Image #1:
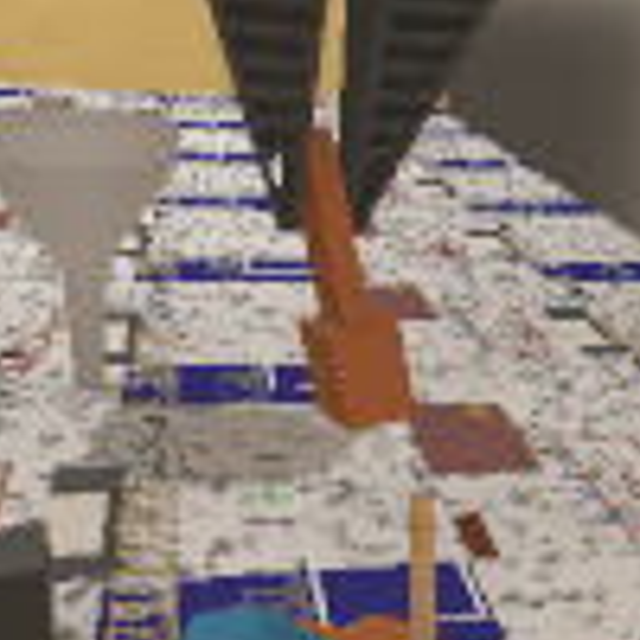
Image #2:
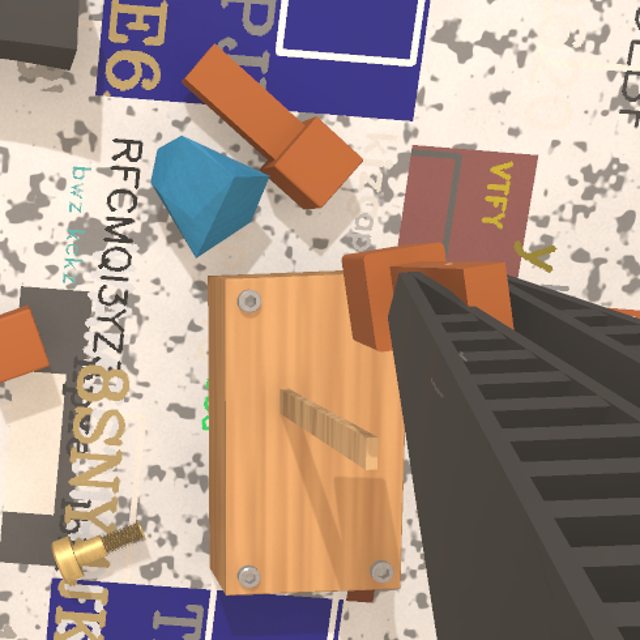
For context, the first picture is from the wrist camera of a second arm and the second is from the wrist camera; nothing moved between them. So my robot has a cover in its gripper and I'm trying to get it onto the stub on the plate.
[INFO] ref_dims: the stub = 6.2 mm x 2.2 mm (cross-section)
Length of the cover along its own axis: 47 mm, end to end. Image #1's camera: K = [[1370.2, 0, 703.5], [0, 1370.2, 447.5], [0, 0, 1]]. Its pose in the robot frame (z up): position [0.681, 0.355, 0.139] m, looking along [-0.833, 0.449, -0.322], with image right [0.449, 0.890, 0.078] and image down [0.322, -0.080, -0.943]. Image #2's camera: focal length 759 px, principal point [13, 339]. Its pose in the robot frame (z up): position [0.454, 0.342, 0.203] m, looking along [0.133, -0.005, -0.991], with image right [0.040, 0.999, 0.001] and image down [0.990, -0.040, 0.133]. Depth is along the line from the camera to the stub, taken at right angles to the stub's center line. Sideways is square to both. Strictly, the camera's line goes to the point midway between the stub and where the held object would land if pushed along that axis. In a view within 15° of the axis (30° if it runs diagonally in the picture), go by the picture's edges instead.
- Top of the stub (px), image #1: [422, 498]
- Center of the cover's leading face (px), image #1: [367, 413]
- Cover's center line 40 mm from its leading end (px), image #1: [313, 170]
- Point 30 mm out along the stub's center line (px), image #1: [425, 298]
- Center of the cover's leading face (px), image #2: [381, 293]
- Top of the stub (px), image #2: [371, 453]
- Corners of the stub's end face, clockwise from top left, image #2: [366, 437], [378, 437], [377, 469], [365, 469]
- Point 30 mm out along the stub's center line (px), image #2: [466, 510]
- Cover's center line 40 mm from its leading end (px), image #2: [468, 307]
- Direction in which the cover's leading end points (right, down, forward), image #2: [0.20, -0.10, 0.97]
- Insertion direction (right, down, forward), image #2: [0.00, -0.13, 0.99]
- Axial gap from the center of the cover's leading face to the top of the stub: 4 mm
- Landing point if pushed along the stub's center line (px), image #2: [372, 292]
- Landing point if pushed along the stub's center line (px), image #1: [367, 433]
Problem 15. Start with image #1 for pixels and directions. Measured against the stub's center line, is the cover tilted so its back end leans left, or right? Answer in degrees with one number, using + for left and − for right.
+11
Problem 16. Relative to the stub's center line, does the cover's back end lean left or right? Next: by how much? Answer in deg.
Left, 11 degrees
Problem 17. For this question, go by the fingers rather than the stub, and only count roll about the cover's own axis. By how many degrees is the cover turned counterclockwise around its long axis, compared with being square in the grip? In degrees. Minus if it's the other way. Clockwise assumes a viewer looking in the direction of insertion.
+8
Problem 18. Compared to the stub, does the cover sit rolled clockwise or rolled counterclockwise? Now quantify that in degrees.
Counterclockwise, 8 degrees
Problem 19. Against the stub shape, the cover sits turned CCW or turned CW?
CCW
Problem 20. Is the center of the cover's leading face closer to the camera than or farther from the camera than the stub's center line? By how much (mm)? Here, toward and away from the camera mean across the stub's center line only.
Farther, 29 mm
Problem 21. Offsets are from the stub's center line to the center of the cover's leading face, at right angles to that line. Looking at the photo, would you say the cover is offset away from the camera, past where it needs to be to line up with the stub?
Yes
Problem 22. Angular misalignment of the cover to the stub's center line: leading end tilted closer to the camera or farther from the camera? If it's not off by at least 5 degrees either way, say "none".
none
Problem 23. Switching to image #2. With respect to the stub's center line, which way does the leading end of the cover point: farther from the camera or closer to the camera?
Farther
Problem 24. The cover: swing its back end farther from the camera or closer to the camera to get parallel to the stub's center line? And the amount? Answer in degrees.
Farther, 11 degrees
